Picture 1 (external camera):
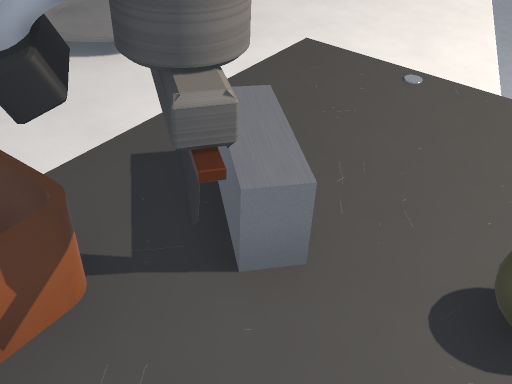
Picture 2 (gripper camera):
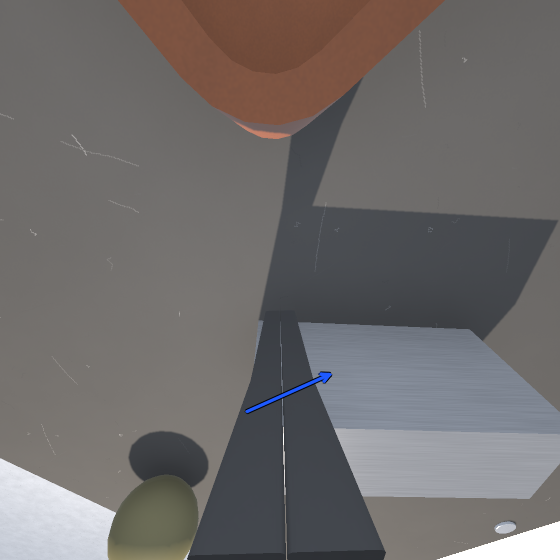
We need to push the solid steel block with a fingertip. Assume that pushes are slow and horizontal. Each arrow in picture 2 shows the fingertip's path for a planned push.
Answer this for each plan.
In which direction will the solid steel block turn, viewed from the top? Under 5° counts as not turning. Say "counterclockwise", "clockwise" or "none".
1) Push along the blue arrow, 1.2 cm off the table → clockwise
